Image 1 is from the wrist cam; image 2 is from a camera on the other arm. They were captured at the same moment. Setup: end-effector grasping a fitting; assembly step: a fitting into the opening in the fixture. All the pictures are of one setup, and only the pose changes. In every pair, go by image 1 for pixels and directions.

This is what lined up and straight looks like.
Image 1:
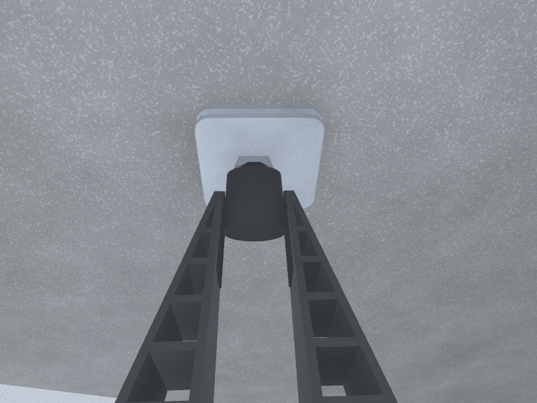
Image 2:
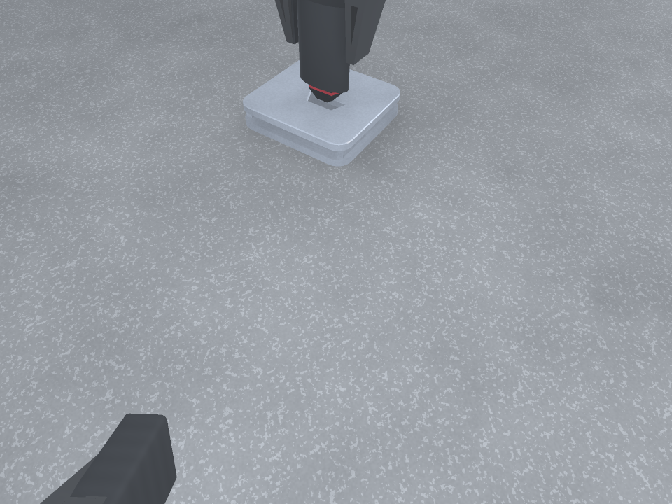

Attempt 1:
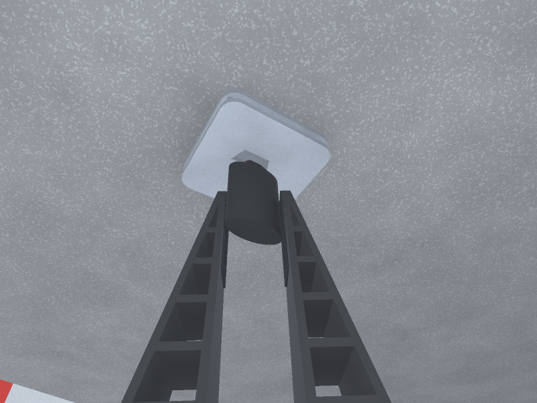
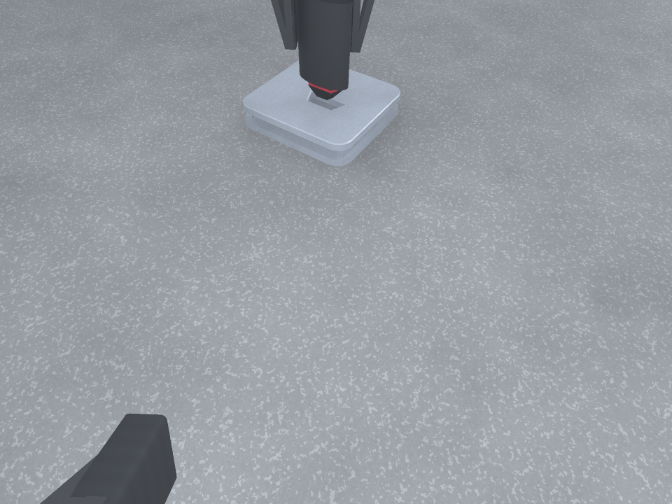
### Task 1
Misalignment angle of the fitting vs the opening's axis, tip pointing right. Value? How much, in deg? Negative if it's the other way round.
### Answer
0
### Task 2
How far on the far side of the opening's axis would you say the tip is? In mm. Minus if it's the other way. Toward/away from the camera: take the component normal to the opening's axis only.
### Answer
-0.3
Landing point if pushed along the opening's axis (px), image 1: (253, 161)
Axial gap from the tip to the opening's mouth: 2.1 mm

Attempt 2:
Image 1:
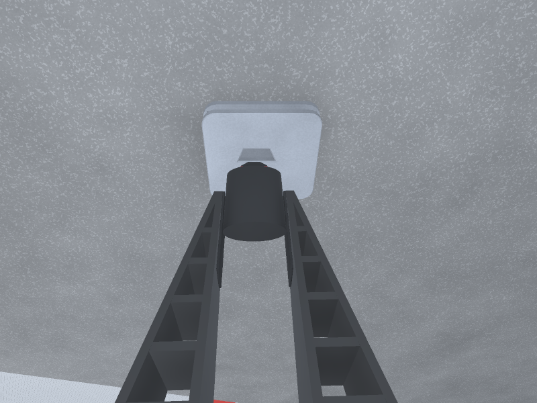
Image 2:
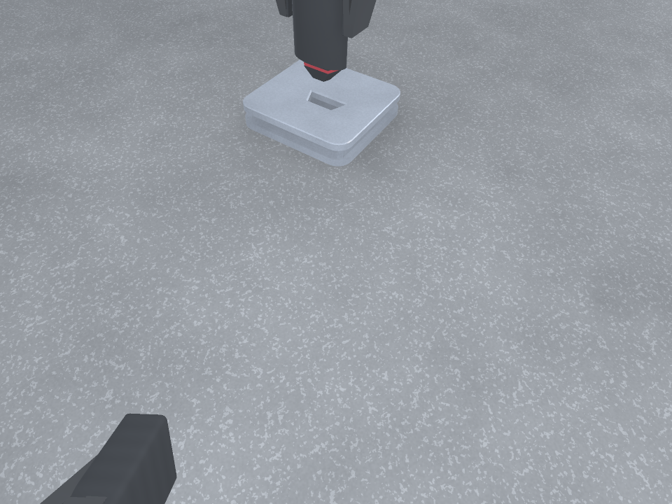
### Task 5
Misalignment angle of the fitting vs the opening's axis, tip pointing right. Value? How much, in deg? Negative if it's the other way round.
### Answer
0
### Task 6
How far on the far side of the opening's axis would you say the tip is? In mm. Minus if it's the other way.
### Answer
-4.8
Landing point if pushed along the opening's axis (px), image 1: (253, 147)
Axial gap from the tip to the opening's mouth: 13.3 mm
